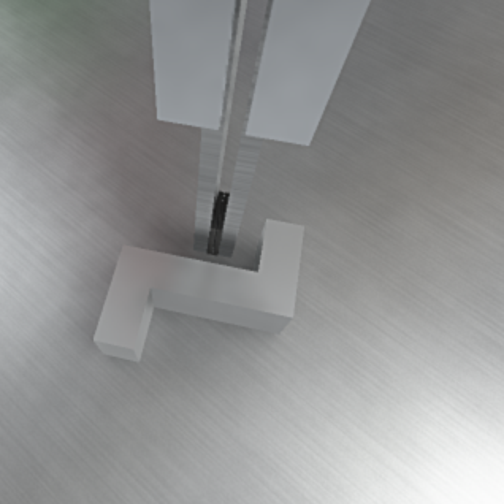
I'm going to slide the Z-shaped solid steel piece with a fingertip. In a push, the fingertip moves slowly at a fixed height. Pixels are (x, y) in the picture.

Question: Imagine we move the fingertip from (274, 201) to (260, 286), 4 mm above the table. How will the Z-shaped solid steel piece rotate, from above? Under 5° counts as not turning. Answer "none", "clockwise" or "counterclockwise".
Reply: clockwise

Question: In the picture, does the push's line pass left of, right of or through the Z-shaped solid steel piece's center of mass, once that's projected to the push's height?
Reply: Right of it

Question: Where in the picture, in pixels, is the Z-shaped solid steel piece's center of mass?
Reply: (203, 290)
